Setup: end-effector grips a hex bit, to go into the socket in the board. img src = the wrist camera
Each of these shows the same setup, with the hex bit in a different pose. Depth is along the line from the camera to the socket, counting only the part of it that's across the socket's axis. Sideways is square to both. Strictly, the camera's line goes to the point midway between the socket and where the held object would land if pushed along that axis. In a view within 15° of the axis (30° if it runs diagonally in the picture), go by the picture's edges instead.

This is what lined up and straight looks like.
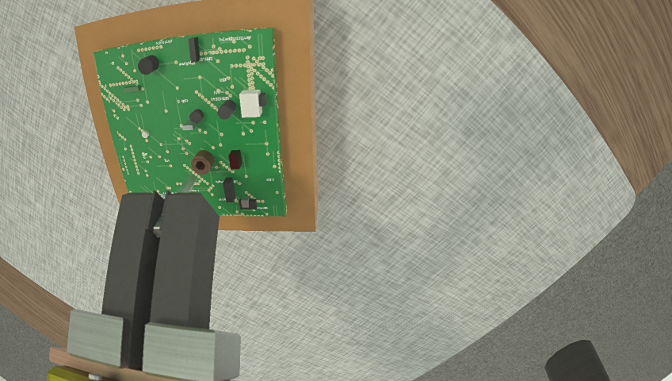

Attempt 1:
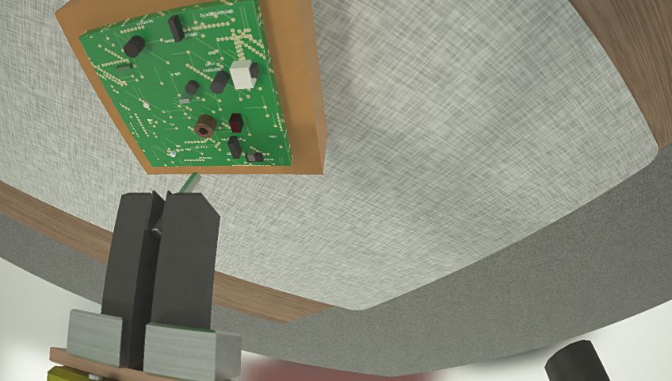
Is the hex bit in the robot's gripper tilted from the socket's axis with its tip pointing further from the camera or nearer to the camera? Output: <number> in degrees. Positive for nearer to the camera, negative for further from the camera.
-15
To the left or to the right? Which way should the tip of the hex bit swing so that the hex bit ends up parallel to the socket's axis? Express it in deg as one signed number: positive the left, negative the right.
11
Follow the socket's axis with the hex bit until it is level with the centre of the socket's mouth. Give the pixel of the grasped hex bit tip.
[213, 135]

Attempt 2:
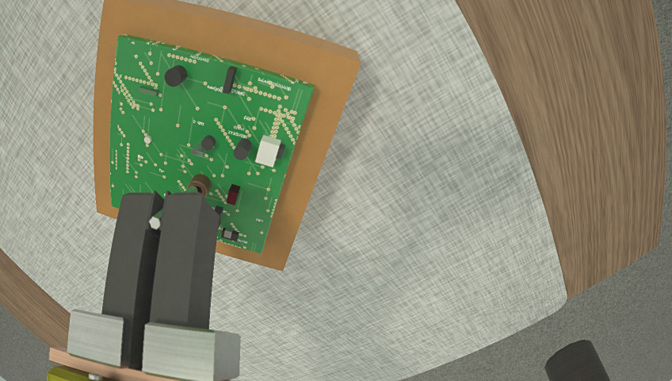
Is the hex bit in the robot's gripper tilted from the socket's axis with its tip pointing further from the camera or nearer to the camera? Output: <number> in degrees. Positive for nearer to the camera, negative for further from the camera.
-12
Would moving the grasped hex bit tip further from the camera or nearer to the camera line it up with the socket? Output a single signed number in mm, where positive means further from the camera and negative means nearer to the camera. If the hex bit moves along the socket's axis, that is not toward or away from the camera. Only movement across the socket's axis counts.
2
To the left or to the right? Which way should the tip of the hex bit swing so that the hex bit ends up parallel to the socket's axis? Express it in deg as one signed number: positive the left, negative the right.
9
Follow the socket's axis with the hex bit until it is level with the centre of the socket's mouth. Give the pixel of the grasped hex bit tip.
[196, 186]

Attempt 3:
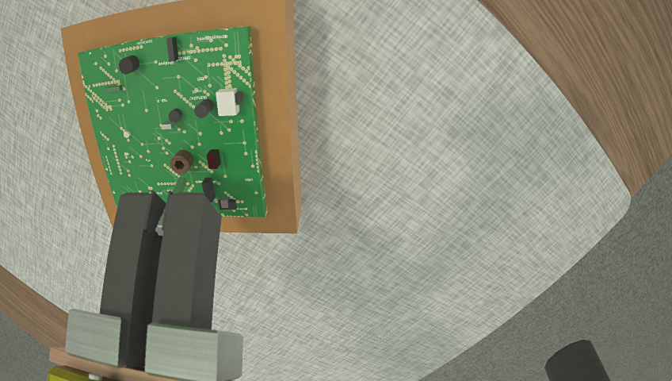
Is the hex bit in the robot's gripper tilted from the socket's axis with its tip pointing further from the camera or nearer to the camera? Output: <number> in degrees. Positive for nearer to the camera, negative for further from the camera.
-8
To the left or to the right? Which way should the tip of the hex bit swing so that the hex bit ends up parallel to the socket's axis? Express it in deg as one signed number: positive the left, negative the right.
-6
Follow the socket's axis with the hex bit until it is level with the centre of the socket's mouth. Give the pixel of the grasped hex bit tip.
[189, 170]

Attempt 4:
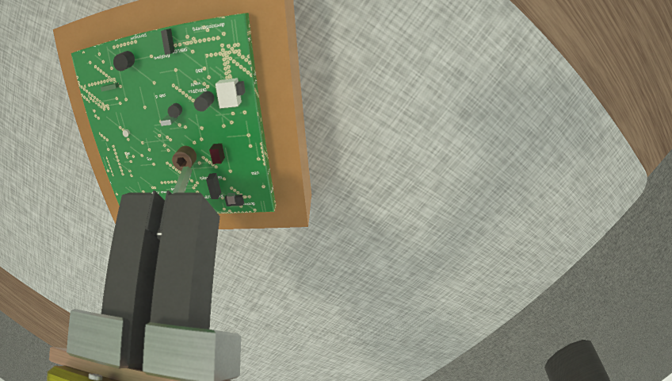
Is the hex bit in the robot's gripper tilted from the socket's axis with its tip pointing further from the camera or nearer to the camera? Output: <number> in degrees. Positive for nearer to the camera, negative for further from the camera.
6
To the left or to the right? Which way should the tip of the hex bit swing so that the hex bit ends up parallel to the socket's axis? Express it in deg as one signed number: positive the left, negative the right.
-9
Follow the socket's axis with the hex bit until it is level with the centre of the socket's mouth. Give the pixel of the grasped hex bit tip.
[191, 164]

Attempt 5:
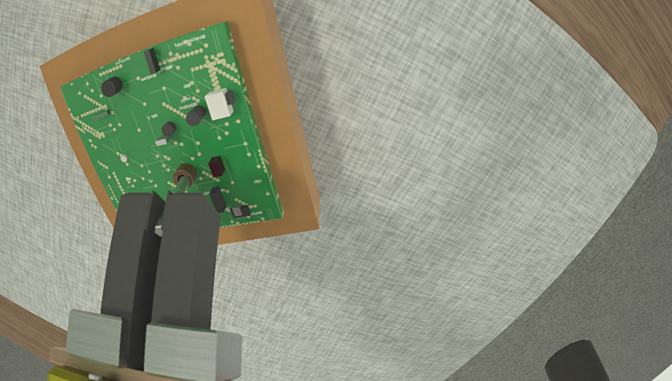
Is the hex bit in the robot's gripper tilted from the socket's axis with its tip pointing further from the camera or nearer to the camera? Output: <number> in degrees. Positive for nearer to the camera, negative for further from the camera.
-4
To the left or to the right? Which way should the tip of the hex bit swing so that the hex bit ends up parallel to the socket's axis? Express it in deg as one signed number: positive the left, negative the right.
-3
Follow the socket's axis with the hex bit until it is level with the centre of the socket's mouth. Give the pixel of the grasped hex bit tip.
[185, 179]

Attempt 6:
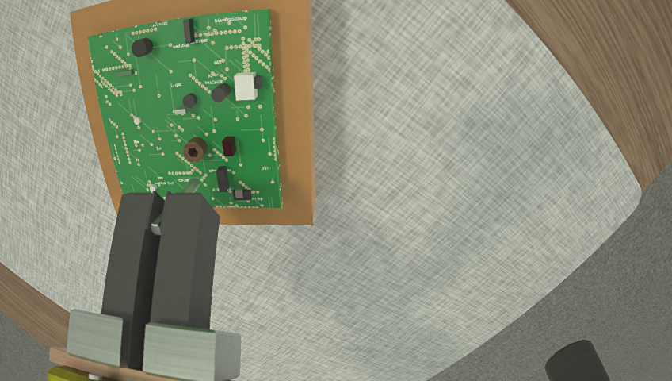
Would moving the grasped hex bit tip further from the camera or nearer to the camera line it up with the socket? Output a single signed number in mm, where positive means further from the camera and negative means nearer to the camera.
-6
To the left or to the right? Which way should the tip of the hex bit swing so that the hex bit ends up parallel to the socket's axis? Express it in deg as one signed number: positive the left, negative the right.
4
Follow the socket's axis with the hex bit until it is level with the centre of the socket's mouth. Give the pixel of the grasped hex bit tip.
[201, 173]

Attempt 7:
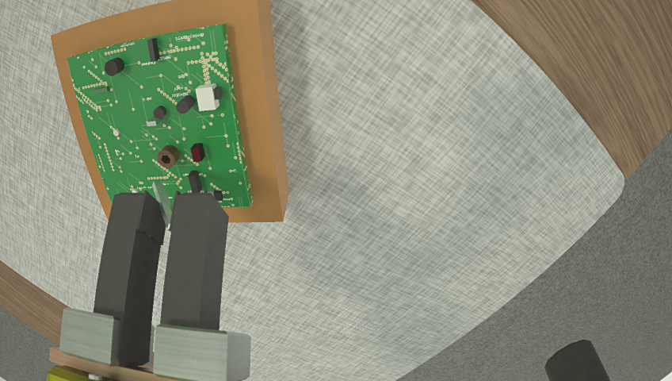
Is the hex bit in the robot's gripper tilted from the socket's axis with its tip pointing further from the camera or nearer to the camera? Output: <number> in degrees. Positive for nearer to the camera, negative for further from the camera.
-28
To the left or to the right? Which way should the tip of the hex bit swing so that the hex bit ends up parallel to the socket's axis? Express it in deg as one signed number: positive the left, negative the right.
-22
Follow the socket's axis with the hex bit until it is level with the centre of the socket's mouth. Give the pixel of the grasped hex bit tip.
[173, 163]
